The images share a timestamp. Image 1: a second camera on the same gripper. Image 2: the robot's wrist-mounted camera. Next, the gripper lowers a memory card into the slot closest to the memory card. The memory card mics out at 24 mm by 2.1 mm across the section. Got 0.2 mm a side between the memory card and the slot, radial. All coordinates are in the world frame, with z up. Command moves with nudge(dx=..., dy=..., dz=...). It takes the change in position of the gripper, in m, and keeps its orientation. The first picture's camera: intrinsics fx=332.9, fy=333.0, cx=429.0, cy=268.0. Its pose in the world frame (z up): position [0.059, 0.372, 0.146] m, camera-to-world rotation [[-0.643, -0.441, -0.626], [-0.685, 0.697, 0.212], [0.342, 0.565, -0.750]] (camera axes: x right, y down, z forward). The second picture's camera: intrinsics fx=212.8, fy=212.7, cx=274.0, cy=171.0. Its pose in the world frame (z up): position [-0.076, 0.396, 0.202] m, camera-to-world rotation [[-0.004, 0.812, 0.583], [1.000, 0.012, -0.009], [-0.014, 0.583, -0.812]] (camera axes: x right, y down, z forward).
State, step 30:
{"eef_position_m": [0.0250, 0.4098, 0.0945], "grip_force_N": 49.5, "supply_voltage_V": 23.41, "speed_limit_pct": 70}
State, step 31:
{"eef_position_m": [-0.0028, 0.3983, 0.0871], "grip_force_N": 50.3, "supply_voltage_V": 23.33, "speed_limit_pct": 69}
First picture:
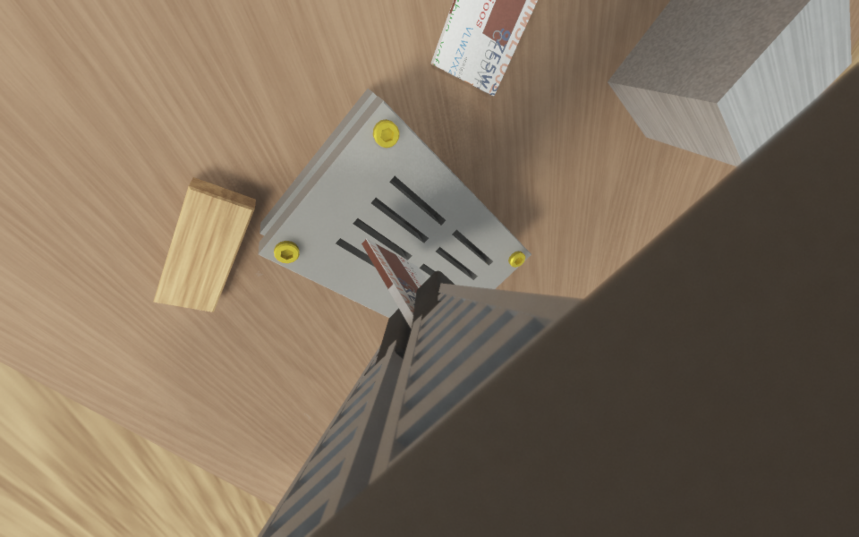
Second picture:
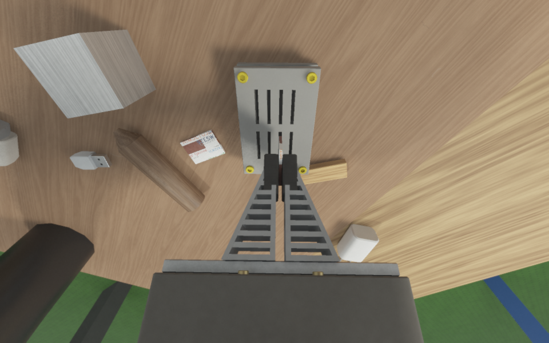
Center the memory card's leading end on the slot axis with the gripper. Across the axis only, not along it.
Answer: nudge(dx=0.0000, dy=0.0000, dz=0.0000)
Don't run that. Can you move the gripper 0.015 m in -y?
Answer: nudge(dx=0.0000, dy=-0.0150, dz=0.0000)
